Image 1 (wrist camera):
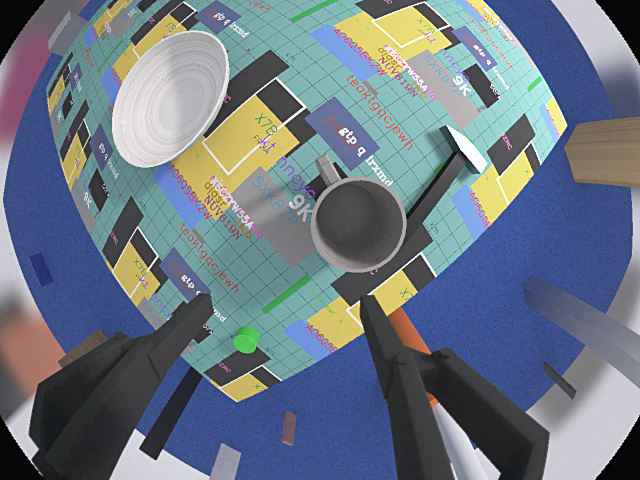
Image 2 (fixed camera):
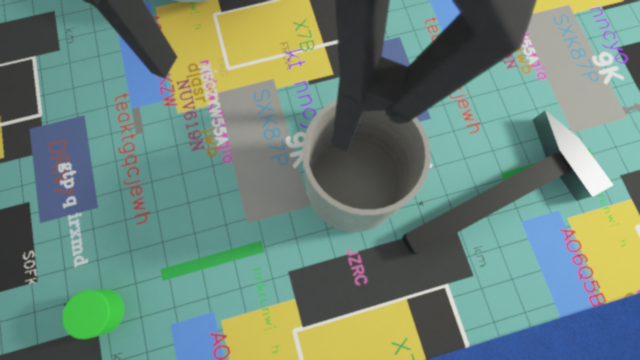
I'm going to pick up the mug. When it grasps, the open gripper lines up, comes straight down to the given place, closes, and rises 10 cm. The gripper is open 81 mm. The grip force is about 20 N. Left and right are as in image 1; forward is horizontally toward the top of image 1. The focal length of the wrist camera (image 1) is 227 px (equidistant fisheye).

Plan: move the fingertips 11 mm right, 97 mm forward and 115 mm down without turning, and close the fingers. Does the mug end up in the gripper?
No
